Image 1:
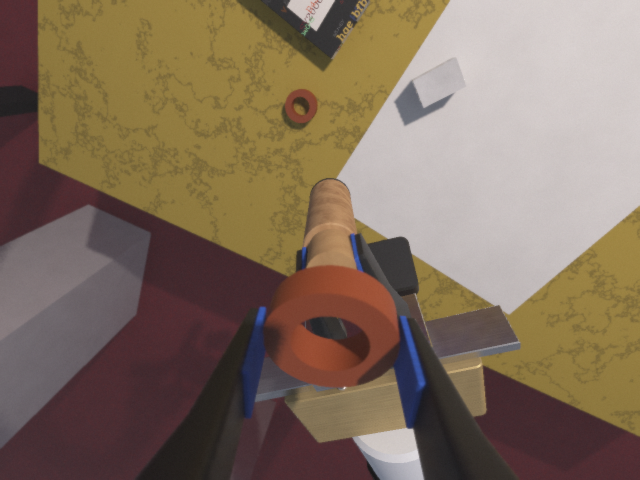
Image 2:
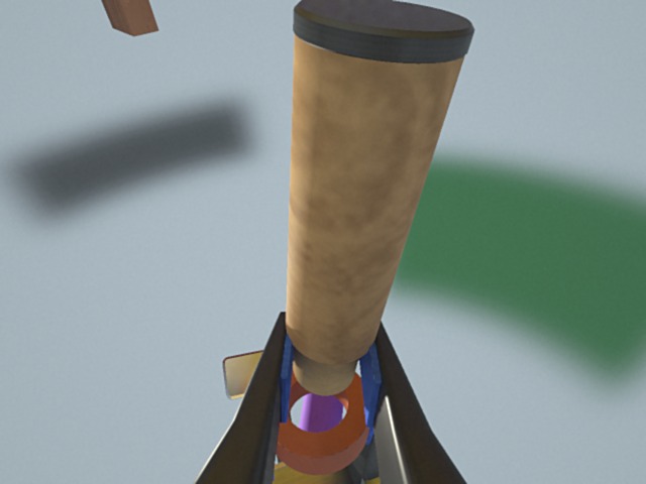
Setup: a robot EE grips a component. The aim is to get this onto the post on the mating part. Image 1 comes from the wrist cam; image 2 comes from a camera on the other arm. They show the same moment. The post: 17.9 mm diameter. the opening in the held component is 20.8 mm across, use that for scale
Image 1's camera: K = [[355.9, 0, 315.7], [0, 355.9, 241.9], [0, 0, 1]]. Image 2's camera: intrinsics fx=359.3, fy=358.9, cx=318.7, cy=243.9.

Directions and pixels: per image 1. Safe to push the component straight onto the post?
No. Tilt the component's tail end 5 deg right and 8 deg towards the camera, pivoting on its leading end. Then push it straight on.
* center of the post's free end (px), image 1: [331, 274]
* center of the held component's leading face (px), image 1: [332, 314]
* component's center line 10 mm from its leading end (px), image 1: [330, 341]
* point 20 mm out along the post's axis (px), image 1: [331, 308]
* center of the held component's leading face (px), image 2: [316, 401]
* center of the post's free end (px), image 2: [324, 365]
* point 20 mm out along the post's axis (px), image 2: [318, 397]
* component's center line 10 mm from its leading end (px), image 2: [317, 417]
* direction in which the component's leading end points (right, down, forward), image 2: [-0.04, -0.82, -0.57]
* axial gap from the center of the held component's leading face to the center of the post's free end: 23.5 mm
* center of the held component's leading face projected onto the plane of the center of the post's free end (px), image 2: [322, 363]
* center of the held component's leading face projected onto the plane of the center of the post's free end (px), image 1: [332, 273]
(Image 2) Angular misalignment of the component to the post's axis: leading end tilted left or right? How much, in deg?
left, 8 deg
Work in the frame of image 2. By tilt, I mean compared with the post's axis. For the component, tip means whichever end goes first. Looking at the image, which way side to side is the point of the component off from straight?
Left
